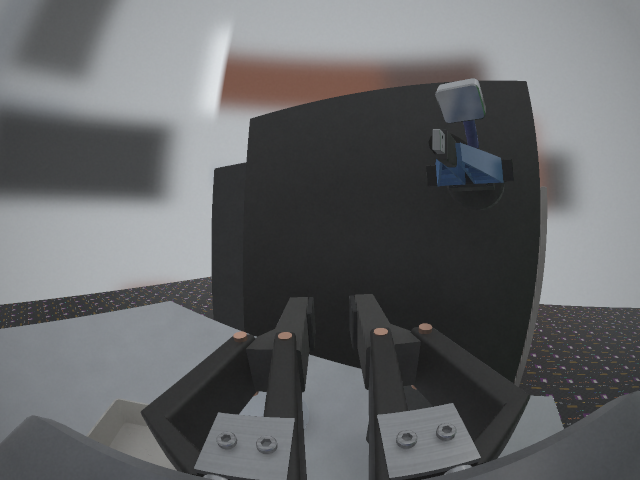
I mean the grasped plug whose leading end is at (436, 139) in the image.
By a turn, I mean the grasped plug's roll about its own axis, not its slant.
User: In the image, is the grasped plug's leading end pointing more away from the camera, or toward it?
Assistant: Toward
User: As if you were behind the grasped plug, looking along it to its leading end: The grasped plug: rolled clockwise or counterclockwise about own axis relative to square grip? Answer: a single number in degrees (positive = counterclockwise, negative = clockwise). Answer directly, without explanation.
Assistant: 6.5
